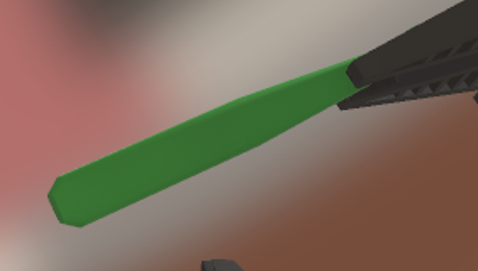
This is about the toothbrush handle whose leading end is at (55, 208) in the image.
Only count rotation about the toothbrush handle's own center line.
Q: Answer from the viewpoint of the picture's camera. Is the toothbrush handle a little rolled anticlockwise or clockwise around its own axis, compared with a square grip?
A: clockwise

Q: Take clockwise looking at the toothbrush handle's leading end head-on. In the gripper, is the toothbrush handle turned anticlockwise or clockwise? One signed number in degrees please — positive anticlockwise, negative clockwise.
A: -18

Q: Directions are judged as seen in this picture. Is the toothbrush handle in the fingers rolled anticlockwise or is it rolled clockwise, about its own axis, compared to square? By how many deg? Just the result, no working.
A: 18° clockwise
